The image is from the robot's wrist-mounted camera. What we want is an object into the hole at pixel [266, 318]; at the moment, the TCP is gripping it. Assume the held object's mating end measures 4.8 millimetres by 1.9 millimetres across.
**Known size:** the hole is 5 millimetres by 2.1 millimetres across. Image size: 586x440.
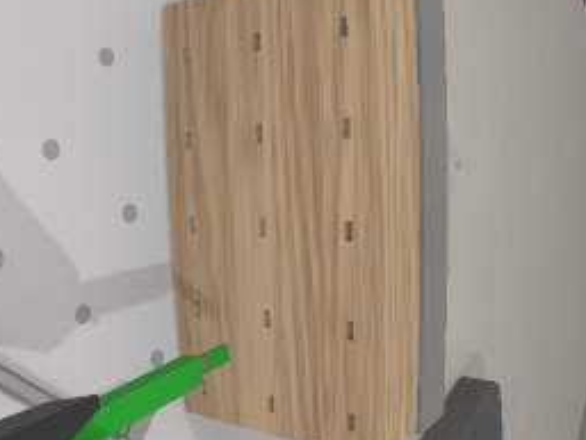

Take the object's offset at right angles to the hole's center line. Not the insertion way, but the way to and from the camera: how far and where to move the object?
8.1 mm closer to the camera

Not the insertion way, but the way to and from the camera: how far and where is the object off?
8.1 mm too far from the camera

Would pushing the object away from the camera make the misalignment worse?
Yes

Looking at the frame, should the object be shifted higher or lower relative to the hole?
Higher

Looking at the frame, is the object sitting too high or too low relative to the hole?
Too low

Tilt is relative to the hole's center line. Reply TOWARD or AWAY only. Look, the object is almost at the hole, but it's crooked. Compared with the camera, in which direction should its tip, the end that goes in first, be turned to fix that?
TOWARD

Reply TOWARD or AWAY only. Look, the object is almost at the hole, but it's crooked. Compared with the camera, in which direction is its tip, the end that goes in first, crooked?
AWAY

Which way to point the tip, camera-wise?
Toward the camera.

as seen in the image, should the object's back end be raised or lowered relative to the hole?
it should be raised.

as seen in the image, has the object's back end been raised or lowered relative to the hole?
it's been lowered.
